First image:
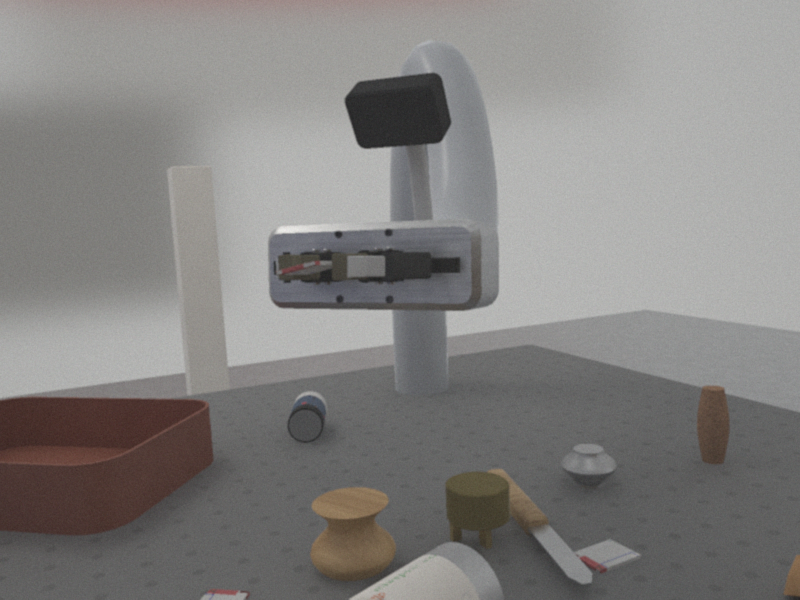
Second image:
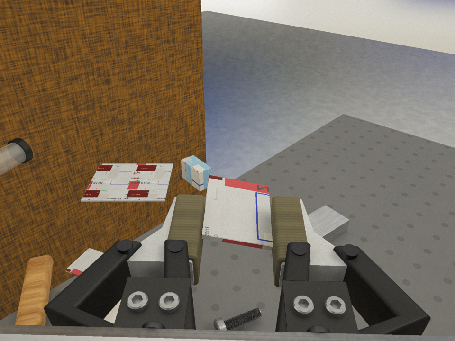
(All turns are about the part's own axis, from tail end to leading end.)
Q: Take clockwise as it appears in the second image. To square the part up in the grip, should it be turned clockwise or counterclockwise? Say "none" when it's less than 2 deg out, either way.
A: counterclockwise

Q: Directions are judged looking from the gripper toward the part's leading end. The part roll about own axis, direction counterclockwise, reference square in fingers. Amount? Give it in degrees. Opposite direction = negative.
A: -12
